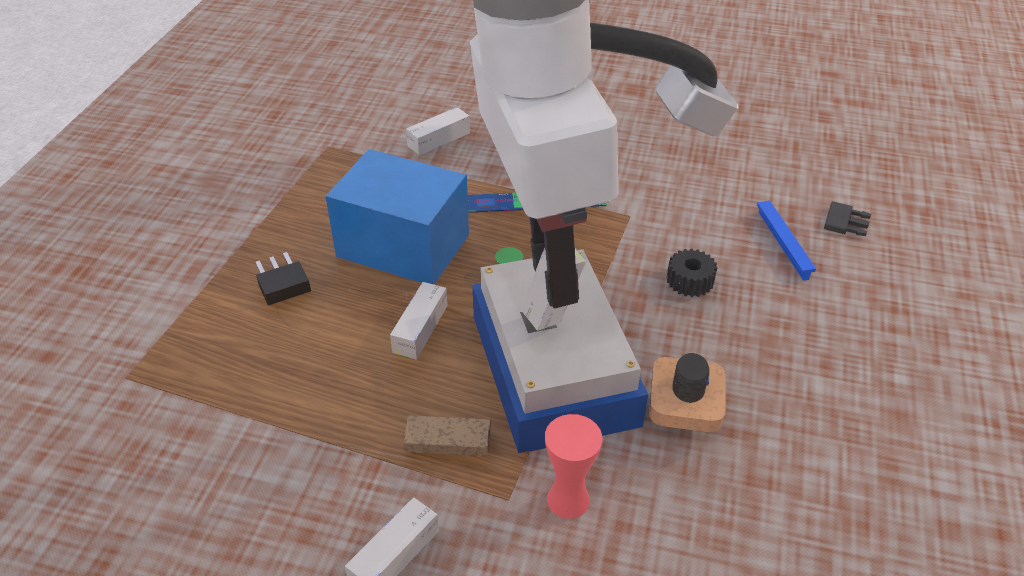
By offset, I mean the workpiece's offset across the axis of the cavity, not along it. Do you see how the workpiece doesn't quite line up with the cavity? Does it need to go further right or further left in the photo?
It needs to go further left.
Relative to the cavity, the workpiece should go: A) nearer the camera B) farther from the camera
B
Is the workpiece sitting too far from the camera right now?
No
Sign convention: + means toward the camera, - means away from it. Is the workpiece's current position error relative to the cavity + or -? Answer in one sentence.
The error is +.
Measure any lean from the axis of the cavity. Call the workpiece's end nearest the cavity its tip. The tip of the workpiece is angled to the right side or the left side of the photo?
It is angled to the left side.
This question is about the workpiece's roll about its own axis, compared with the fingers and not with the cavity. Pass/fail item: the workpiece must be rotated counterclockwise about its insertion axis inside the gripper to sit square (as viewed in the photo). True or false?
False
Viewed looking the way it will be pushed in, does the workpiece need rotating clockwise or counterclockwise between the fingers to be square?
clockwise
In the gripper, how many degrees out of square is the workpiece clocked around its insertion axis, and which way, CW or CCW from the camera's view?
21° CCW
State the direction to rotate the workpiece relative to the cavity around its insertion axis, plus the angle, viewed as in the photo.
clockwise, 20°
